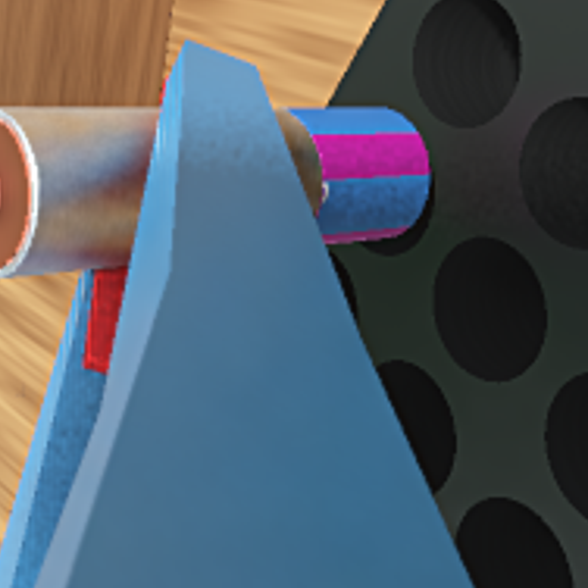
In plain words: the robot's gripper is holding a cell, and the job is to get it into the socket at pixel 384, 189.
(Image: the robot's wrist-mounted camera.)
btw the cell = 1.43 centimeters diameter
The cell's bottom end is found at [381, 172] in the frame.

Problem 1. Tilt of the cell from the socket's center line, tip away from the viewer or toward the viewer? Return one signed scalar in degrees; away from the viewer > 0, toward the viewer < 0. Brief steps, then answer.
Tip at [381, 172]
30 mm back along its center line: [170, 183]
If it were straight, that would be at [163, 177]
The difference has a component of 6.6 px toward the viewer
At about 6.39 px/mm, that's 6.6 / 6.39 = 1.0 mm
Its rear end leans asin(1.0 / 30) = 2° that way, so its tip points away from the viewer
=> 2

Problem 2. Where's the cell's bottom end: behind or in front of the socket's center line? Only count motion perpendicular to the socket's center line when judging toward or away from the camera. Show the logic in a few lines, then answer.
Tip at [381, 172], socket at [384, 189]
Gap along the axis ≈ 8.2 mm
Pushed straight in, it lands at [430, 170]
Its miss has a component of 46.9 px toward the viewer
Scale that way ≈ 6.44 px/mm
Offset = 46.9 / 6.44 = 7.3 mm
=> In front

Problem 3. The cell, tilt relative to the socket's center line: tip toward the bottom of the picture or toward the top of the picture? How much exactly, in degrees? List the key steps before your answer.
Tip at [381, 172]
30 mm back along its center line: [170, 183]
If it were straight, that would be at [163, 177]
The difference has a component of 6.2 px toward the bottom of the picture
At about 10.62 px/mm, that's 6.2 / 10.62 = 0.6 mm
Its rear end leans asin(0.6 / 30) = 1° that way, so its tip points toward the top of the picture
=> 1 deg up
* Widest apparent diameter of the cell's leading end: 130 px
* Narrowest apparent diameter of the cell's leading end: 98 px
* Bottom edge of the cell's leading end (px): [384, 237]
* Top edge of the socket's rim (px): [381, 124]
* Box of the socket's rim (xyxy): [338, 124, 434, 255]
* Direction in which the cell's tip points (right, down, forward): [0.75, 0.04, 0.66]
